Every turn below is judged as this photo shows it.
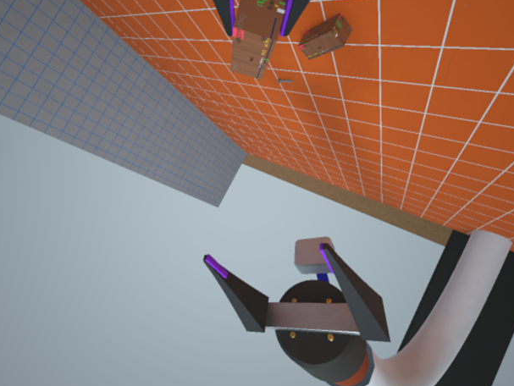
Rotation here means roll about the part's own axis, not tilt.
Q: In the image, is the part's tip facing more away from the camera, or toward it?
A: Away
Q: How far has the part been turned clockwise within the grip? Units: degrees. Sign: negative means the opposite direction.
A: 15
